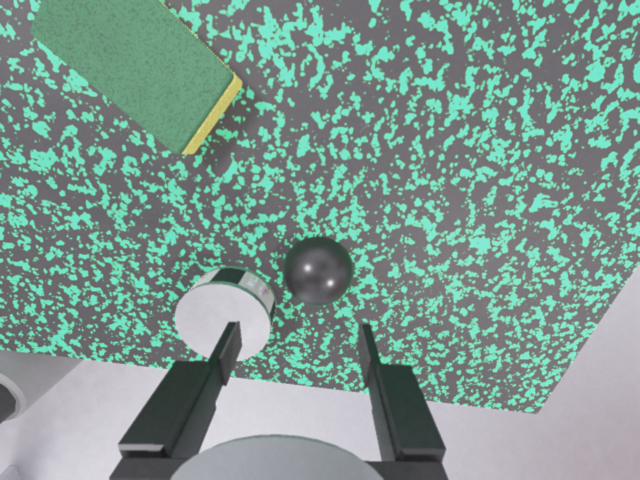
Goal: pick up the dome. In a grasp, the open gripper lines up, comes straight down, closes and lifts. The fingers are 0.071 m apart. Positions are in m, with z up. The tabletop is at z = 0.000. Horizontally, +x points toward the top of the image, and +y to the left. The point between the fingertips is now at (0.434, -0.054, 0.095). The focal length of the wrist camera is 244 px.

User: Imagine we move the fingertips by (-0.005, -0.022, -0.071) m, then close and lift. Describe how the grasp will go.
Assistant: A finger hits the dome on the way in.

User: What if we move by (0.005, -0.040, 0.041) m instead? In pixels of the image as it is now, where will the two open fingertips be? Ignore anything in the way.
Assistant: (303, 388) and (461, 390)

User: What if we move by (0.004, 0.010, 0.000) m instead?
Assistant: (225, 328) and (342, 330)

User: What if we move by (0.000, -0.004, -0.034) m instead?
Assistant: (261, 300) and (356, 302)

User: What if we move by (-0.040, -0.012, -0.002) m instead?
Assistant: (266, 379) and (371, 381)

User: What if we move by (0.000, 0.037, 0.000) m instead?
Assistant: (180, 333) and (296, 335)

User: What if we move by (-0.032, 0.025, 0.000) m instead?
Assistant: (208, 372) and (316, 374)

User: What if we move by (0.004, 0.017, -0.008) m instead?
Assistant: (218, 319) and (329, 321)

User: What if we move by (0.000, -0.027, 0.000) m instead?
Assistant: (286, 333) and (402, 335)
